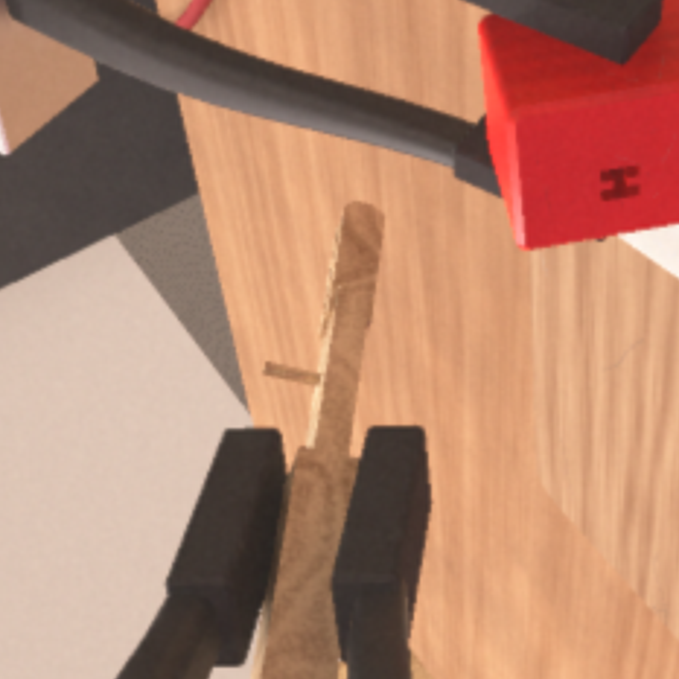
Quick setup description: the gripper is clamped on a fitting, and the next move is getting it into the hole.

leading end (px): (362,208)
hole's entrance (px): (620,183)
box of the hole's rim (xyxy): [600, 165, 640, 201]
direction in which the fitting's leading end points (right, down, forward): [0.00, -0.72, 0.69]
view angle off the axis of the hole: 43 degrees
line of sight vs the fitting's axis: 44 degrees
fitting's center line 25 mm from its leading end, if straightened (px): (390,367)
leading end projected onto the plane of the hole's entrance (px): (359,188)
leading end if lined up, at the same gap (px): (627,202)
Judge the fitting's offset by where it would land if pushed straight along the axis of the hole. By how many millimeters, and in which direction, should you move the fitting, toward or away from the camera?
9.8 mm away from the camera
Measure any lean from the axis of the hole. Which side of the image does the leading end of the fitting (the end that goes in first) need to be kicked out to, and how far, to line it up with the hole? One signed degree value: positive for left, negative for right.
13°
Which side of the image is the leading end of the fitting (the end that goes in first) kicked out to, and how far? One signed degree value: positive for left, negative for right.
-13°
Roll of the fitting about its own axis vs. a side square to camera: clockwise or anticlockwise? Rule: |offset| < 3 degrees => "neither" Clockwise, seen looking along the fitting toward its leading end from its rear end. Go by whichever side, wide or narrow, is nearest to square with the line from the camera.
clockwise
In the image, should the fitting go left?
No
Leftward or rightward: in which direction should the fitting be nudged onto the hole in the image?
Rightward
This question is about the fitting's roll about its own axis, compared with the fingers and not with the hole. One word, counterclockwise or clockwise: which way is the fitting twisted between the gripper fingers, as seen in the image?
clockwise
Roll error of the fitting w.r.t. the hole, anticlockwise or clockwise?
clockwise
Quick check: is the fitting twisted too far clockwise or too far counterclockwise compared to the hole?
clockwise
